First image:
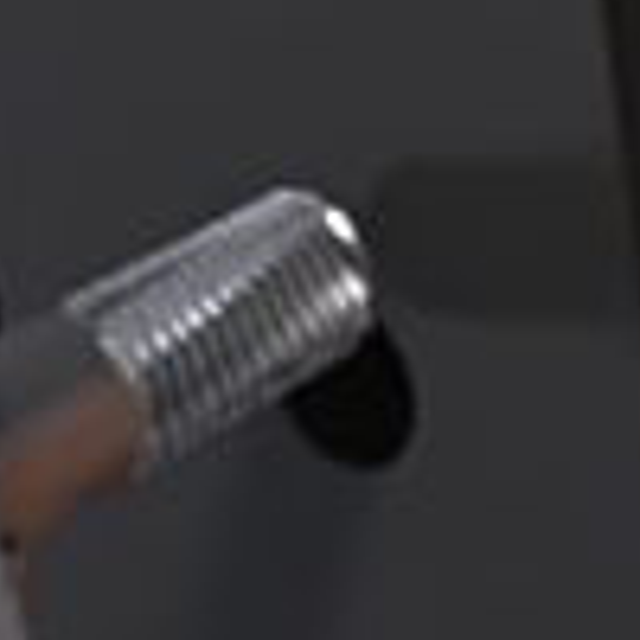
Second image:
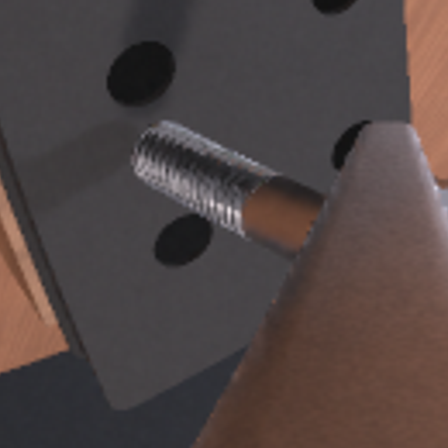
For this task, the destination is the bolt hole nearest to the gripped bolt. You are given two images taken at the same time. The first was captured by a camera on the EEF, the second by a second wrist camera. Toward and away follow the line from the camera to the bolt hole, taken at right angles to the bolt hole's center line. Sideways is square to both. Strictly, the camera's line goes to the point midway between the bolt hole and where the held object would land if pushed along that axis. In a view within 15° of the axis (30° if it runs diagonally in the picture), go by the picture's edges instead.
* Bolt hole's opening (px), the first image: (341, 382)
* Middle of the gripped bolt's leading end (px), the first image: (318, 267)
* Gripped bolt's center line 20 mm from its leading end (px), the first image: (149, 360)
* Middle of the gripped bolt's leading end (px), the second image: (158, 151)
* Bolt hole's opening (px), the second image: (141, 74)
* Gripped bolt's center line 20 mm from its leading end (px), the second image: (237, 193)
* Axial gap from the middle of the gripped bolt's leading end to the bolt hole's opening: 0.008 m
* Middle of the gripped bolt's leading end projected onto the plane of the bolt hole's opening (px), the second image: (137, 128)
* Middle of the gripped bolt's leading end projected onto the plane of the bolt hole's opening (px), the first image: (361, 246)
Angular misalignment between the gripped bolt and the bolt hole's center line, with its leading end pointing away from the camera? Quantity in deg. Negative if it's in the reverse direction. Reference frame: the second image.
2.1
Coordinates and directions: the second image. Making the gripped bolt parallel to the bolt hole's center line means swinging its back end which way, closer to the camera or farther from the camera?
Farther
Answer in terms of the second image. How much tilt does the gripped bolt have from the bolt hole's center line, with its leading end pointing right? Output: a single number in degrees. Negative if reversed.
-13.0
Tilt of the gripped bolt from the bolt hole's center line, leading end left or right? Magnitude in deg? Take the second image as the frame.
13.0° left
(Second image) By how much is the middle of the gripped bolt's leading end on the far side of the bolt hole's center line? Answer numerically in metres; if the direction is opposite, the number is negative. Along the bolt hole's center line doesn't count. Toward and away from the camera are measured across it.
0.009
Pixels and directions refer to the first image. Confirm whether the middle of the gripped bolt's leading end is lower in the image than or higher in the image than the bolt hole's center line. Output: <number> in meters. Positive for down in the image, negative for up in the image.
-0.008
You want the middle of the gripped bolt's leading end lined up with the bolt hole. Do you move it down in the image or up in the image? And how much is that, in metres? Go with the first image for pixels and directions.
0.008 m down
